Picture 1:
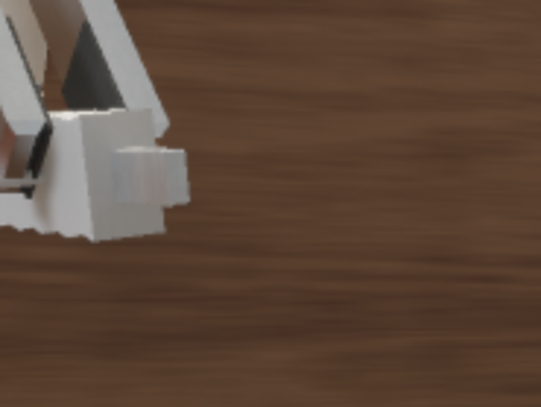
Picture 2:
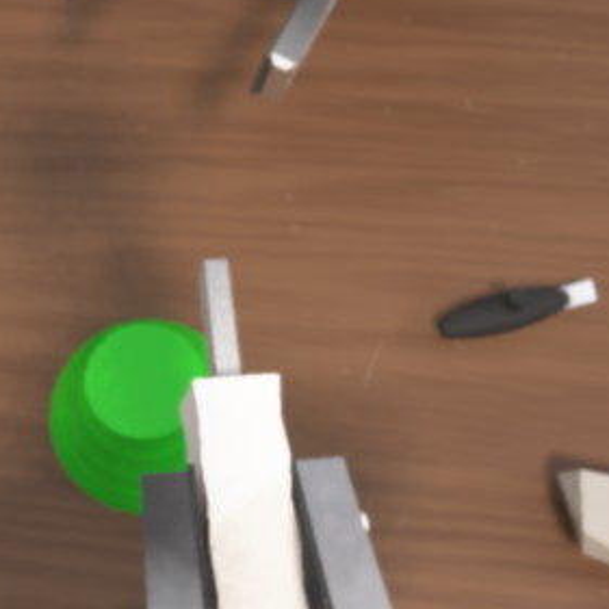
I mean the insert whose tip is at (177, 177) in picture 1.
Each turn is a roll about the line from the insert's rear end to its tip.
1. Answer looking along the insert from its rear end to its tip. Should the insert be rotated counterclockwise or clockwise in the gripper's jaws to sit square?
Counterclockwise
